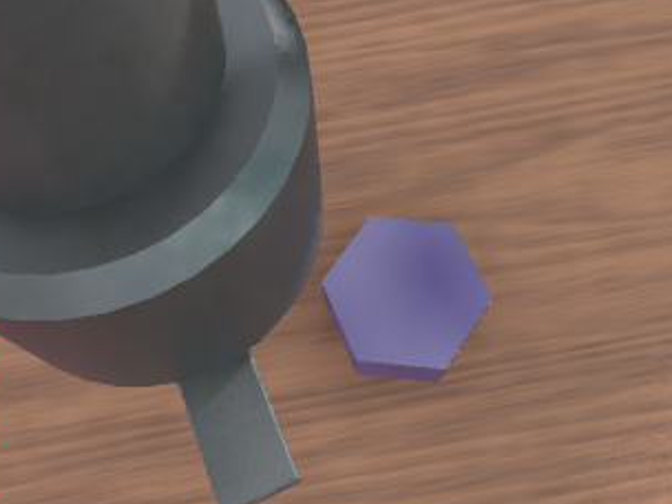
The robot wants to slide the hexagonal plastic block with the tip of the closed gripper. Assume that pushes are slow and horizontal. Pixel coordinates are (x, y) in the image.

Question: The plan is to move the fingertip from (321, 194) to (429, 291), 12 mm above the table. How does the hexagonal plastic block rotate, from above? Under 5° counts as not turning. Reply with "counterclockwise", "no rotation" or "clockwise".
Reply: clockwise
